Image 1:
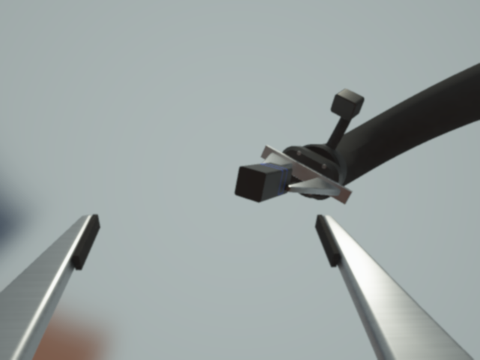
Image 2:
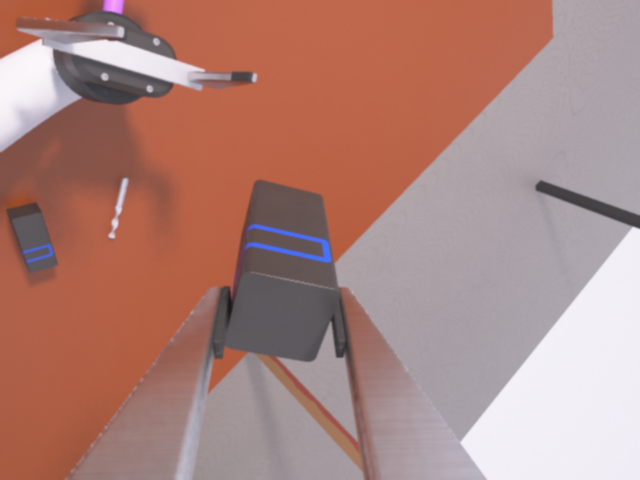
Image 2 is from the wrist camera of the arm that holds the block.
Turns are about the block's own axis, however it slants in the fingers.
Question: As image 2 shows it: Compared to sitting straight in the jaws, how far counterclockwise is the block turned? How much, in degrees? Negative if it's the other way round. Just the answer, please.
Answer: -14
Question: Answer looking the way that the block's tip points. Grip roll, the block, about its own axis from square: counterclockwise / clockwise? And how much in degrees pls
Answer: 14 degrees clockwise
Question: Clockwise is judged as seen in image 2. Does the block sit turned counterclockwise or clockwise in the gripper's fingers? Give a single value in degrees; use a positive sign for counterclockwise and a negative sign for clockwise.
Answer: -14
